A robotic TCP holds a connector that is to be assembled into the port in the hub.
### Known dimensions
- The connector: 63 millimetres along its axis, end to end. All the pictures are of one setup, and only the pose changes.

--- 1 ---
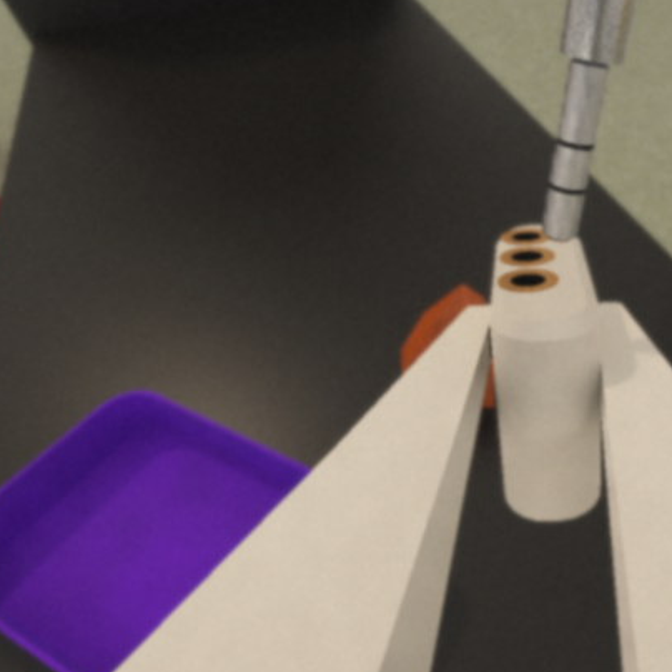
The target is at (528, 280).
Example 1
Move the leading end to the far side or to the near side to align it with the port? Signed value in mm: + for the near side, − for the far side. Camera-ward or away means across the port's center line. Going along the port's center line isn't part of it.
0.6

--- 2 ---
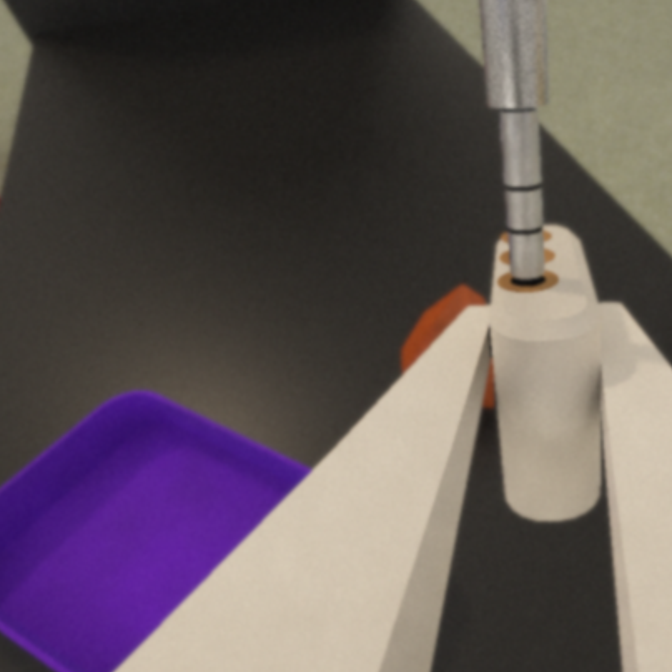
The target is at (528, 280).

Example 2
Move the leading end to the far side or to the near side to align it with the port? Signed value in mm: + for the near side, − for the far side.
0.0

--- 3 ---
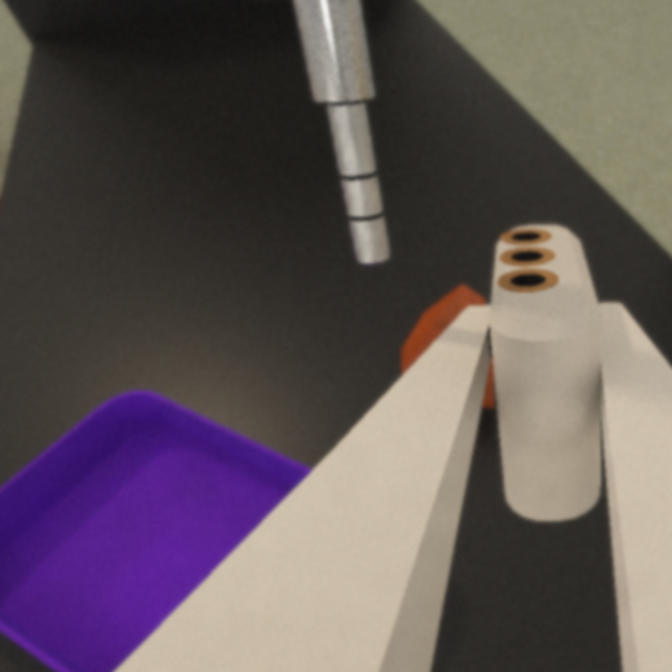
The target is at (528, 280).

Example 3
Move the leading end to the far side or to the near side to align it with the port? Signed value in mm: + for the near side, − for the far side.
13.5

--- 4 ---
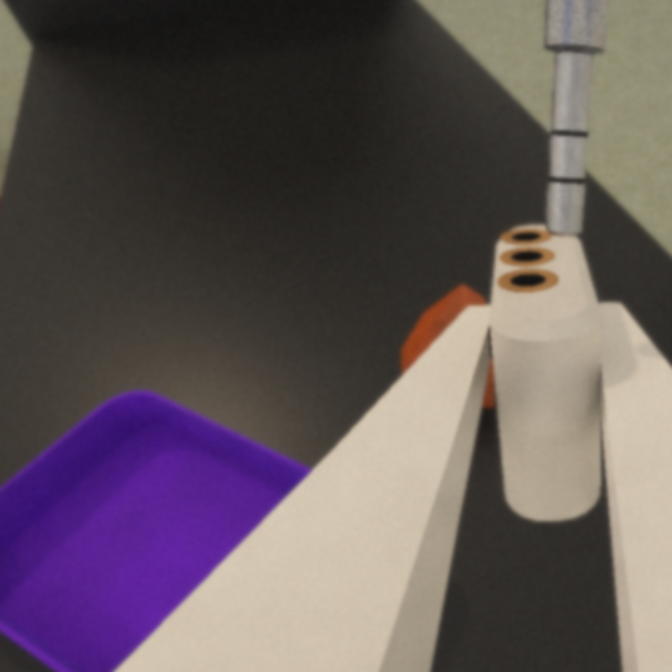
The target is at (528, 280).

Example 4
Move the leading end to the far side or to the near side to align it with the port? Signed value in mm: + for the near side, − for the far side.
-1.4

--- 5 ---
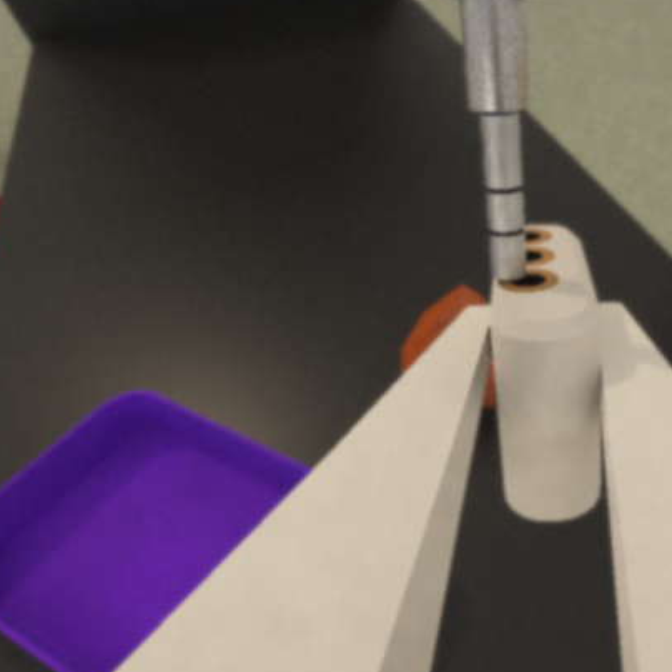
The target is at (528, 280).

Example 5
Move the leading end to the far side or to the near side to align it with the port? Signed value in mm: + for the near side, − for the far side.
1.2
